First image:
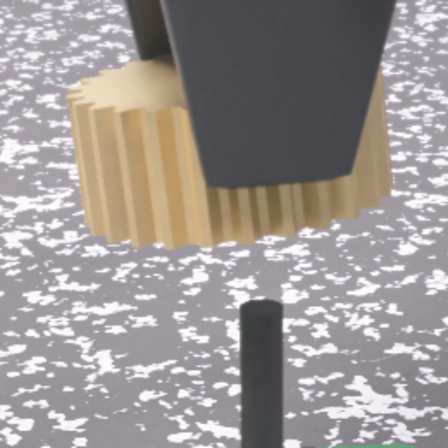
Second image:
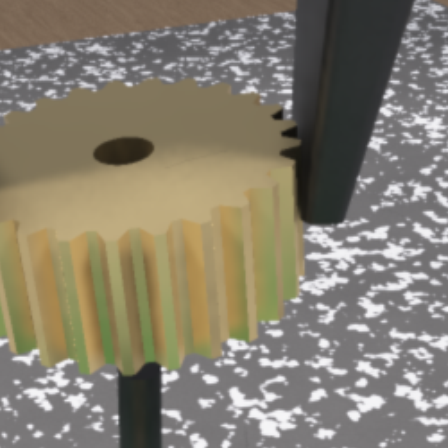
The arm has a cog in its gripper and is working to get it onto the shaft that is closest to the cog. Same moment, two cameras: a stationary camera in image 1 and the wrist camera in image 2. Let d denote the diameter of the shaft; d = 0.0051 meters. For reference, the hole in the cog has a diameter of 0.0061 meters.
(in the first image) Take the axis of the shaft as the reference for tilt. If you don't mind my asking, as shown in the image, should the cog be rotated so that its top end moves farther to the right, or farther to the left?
Its top end should move 6° farther to the right.
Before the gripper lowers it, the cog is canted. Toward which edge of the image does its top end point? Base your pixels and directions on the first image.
Left
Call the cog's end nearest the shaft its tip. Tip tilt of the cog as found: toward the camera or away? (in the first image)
As found, the tip is tilted 4° toward the camera.
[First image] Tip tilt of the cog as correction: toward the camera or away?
As correction, the tip should be tilted 4° away from the camera.
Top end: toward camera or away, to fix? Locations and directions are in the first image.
toward
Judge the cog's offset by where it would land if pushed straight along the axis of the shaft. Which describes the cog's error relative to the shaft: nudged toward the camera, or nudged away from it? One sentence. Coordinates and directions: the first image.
It's nudged toward the camera.
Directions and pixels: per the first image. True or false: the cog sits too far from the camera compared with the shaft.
False
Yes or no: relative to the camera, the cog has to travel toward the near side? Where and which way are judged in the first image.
No
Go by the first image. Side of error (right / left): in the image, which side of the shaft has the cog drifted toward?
Left
